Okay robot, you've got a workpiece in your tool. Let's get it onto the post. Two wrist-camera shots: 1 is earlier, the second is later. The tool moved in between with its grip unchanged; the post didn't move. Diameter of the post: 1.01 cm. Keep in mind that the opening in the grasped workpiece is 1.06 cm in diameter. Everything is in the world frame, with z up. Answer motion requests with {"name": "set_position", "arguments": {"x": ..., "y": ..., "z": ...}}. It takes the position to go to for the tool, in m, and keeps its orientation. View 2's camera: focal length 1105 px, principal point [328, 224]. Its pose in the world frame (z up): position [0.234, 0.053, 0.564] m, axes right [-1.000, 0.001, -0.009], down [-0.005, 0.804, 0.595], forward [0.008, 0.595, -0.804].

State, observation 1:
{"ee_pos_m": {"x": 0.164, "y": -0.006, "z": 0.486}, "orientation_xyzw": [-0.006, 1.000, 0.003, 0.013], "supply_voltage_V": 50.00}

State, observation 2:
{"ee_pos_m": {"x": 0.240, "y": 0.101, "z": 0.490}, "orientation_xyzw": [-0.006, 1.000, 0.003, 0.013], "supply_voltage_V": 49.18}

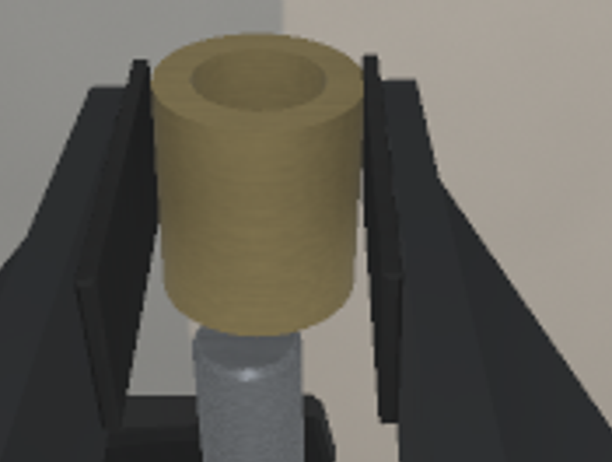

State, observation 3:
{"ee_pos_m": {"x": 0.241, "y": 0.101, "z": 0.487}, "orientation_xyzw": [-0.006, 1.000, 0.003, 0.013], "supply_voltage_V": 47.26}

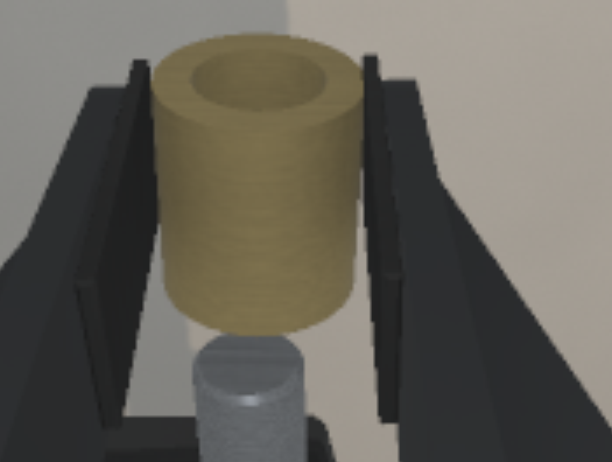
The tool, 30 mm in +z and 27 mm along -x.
{"name": "set_position", "arguments": {"x": 0.214, "y": 0.101, "z": 0.517}}

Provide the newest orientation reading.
[-0.006, 1.000, 0.003, 0.013]

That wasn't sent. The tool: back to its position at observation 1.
{"name": "set_position", "arguments": {"x": 0.164, "y": -0.006, "z": 0.486}}
